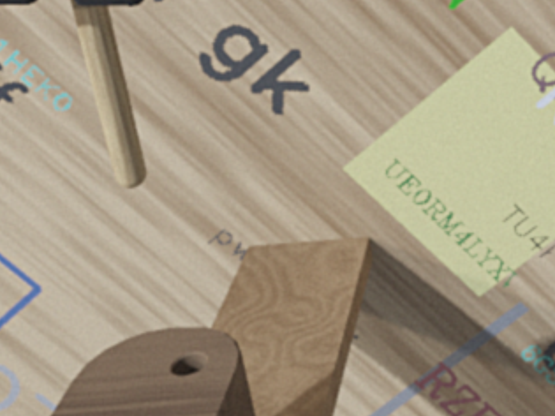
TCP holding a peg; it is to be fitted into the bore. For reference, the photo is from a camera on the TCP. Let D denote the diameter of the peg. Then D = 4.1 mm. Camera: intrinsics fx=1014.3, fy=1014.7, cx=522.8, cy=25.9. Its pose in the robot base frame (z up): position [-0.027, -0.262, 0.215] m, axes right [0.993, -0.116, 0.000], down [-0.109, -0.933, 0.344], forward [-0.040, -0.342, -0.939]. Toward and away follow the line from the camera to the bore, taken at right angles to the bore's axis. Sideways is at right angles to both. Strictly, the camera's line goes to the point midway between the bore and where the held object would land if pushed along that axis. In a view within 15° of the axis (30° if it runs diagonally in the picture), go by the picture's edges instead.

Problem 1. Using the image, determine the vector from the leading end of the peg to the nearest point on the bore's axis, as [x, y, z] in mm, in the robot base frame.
[0.7, 0.0, -1.9]

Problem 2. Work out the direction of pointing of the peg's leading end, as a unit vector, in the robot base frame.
[-0.12, -0.98, -0.18]

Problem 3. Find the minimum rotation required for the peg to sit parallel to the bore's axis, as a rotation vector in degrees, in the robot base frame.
[-10, 0, 5]

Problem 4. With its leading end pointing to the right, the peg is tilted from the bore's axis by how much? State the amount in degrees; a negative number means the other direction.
-0.3

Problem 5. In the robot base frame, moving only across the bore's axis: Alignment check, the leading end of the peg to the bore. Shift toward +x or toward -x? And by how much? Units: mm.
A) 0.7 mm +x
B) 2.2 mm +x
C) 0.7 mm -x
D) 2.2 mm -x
A

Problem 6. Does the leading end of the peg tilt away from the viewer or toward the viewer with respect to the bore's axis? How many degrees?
Away, 11.6°

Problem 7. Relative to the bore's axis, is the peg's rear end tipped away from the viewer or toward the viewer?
Toward

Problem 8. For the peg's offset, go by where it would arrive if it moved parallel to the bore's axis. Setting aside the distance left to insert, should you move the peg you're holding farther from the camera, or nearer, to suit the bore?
Farther

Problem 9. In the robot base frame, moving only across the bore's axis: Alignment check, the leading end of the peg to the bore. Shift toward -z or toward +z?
-z

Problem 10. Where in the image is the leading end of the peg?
(133, 184)

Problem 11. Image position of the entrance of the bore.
(189, 363)

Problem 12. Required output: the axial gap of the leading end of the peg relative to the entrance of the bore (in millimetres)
31.8 mm

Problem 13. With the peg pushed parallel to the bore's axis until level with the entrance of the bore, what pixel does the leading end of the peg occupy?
(180, 372)
